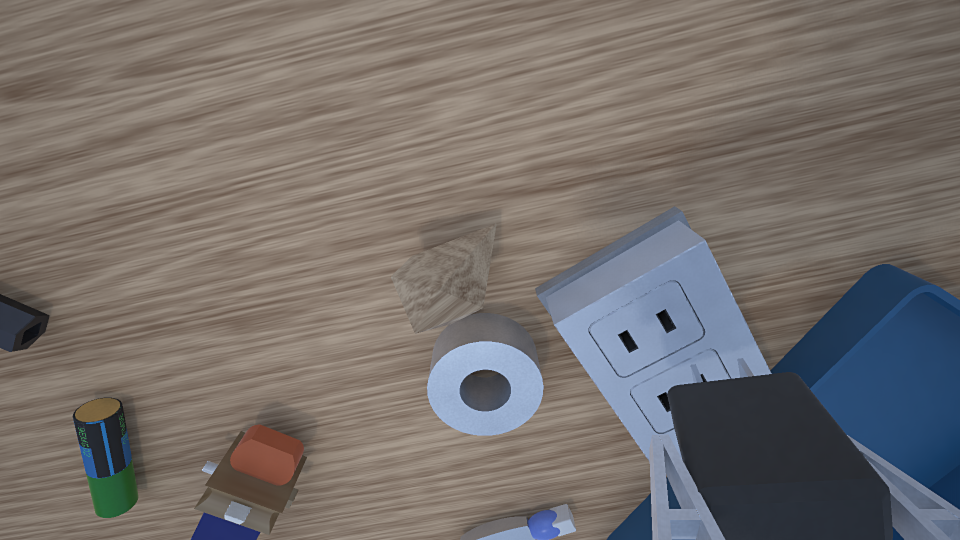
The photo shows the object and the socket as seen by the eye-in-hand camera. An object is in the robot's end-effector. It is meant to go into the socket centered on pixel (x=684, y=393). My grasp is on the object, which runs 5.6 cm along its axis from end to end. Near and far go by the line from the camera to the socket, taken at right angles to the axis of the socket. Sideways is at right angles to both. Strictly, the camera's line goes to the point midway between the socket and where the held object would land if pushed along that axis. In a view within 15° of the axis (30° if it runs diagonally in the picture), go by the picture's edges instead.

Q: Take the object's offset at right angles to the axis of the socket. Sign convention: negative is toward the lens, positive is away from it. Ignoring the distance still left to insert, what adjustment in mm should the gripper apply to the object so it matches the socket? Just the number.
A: 9.7
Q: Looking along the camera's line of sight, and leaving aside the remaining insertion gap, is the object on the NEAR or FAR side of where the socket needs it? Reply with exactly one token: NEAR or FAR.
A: NEAR
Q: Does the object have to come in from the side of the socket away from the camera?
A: No
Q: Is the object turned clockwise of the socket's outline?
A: Yes.
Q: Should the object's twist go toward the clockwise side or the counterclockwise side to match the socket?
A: counterclockwise
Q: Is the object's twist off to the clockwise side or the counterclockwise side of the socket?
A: clockwise
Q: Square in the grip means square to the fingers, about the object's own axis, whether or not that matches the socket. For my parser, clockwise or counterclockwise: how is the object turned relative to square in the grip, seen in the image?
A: counterclockwise
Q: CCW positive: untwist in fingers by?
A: -16°
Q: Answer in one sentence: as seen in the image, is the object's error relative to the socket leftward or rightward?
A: Its error is rightward.
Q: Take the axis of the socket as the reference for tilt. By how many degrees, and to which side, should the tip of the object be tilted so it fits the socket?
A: 8° to the left
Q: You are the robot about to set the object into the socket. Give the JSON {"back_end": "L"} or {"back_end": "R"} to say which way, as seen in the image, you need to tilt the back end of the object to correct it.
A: {"back_end": "R"}
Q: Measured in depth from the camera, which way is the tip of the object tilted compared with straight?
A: Away from the camera
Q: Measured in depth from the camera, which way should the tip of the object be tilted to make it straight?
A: Toward the camera
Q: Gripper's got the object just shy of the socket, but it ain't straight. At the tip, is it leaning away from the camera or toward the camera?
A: Away
